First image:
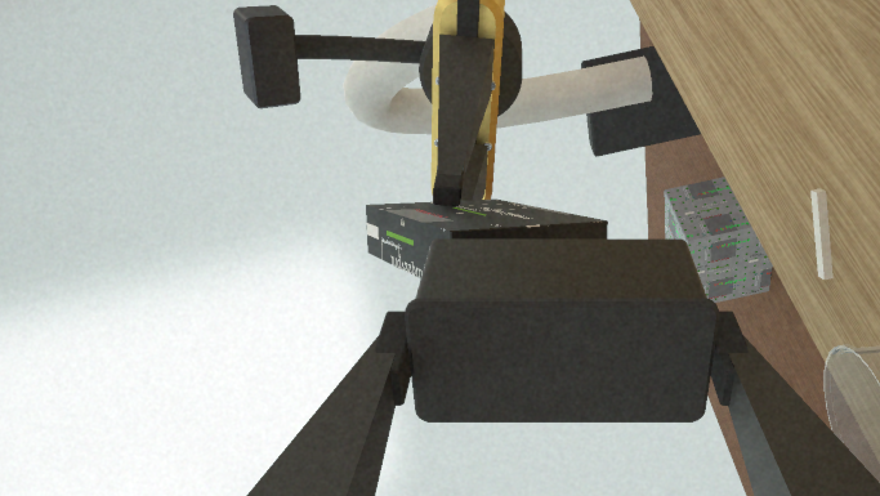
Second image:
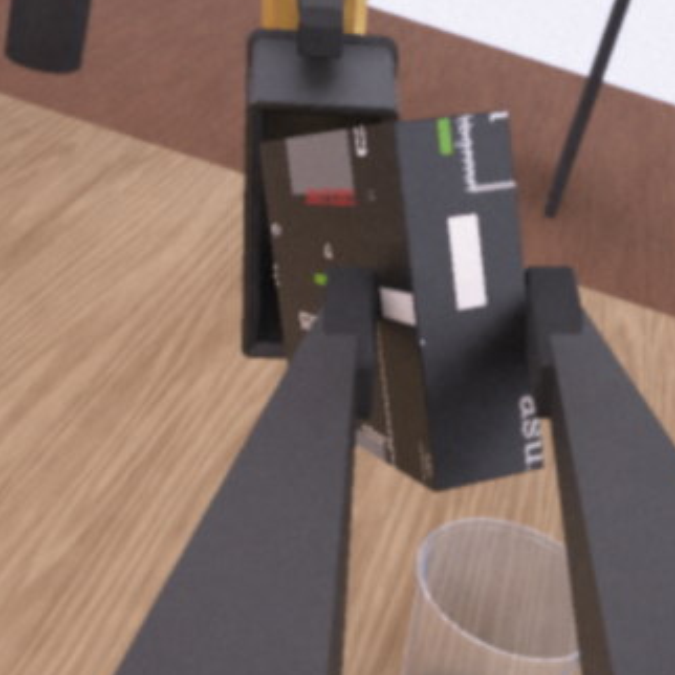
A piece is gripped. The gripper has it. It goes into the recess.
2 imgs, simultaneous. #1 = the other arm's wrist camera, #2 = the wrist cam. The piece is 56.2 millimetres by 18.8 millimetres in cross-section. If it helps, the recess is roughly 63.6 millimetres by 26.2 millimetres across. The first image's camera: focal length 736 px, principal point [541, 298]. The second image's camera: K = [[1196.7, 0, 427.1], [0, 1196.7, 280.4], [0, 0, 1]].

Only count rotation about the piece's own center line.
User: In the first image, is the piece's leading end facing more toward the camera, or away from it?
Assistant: Toward
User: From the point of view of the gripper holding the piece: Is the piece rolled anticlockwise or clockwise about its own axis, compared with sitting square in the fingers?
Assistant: Anticlockwise
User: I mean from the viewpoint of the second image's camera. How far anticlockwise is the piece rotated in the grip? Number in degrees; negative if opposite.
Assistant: 7
